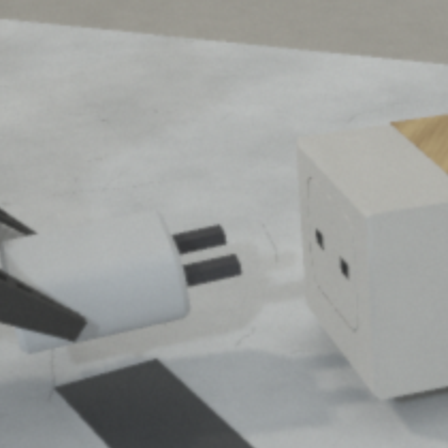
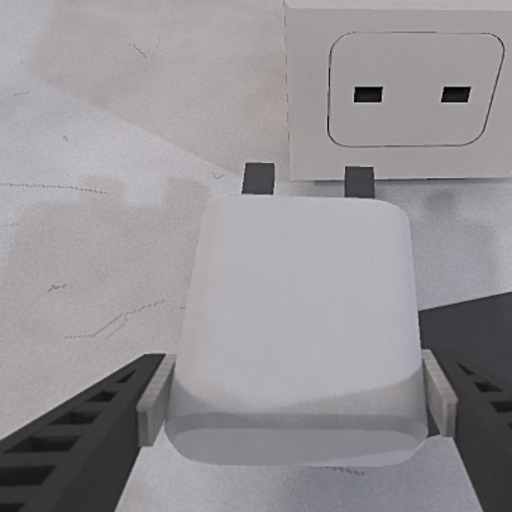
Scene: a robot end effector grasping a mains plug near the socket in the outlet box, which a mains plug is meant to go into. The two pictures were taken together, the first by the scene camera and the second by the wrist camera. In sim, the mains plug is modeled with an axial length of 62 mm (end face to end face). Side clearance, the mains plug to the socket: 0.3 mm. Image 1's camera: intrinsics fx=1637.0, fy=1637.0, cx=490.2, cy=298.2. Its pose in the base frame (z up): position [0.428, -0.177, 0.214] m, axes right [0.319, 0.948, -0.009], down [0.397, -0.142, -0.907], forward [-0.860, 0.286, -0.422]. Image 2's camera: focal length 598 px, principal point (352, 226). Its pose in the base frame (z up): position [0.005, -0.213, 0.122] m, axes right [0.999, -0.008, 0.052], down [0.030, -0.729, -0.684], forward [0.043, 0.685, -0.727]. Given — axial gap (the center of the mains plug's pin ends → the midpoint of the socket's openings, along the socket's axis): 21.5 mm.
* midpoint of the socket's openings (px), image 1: (331, 253)
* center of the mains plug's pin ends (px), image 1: (231, 248)
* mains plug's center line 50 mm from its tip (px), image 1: (52, 288)
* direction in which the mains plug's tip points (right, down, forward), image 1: [0.94, -0.23, 0.25]
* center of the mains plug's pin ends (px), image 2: (310, 169)
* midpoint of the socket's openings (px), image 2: (412, 94)
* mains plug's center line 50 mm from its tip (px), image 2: (300, 379)
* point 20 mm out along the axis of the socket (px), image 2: (425, 146)
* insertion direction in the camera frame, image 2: [-0.08, -0.73, 0.68]
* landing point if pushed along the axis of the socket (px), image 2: (307, 111)
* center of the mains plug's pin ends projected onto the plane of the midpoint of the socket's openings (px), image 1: (305, 236)
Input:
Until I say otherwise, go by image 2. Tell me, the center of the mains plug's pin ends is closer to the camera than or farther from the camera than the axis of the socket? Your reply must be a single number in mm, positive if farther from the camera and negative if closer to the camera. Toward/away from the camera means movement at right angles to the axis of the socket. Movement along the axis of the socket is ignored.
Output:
+0.2
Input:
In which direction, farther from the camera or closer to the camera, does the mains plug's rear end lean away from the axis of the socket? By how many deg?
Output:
farther, 4°
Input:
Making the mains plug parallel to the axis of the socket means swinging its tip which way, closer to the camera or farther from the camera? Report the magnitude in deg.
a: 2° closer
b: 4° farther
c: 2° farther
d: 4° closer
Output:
b
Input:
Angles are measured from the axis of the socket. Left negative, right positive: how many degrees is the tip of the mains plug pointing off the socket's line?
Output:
5°
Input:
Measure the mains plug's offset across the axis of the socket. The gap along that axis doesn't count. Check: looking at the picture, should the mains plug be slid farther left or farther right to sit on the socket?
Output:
Farther right
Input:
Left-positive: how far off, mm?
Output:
26.4 mm
